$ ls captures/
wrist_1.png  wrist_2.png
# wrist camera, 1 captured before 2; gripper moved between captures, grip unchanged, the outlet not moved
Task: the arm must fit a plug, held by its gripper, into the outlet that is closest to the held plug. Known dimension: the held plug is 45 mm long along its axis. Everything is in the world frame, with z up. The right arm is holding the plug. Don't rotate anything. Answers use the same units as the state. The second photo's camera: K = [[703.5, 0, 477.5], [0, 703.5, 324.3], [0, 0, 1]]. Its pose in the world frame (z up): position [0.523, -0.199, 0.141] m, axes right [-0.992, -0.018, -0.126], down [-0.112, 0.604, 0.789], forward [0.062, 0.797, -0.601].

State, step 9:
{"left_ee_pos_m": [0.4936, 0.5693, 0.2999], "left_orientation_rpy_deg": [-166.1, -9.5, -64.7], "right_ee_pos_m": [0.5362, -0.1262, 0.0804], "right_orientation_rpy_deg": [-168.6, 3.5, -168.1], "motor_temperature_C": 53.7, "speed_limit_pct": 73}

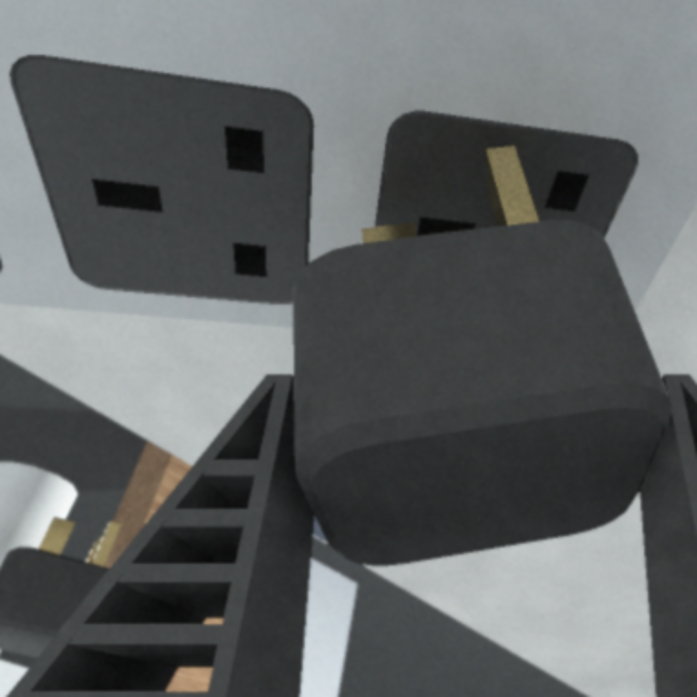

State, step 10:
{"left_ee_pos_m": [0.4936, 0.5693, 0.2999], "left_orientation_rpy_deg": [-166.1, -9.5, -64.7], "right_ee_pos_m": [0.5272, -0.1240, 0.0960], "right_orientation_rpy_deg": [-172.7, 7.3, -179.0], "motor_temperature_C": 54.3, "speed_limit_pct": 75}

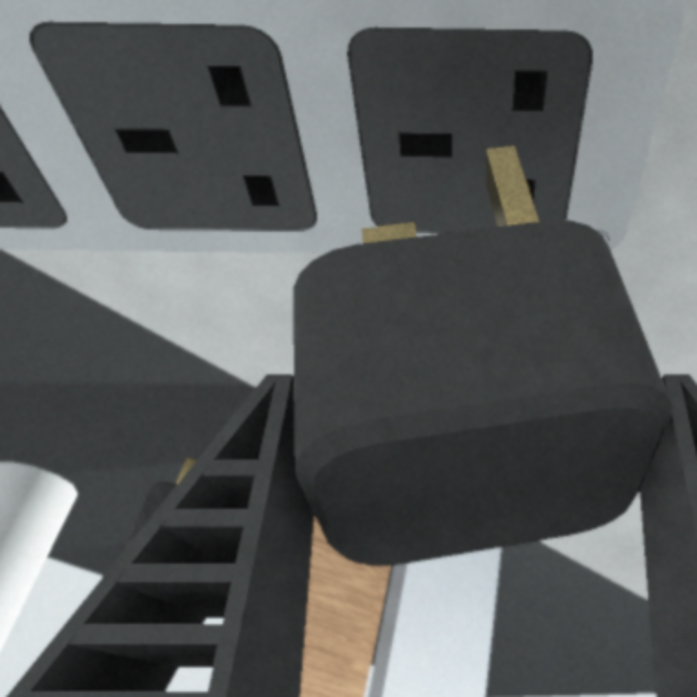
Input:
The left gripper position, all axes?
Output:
[0.4936, 0.5693, 0.2999]

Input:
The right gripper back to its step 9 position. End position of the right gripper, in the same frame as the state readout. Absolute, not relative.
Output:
[0.5362, -0.1262, 0.0804]

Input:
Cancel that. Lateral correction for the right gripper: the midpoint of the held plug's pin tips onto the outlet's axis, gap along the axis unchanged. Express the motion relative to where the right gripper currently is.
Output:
[-0.0048, 0.0002, -0.0006]

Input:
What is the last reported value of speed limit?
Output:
75%
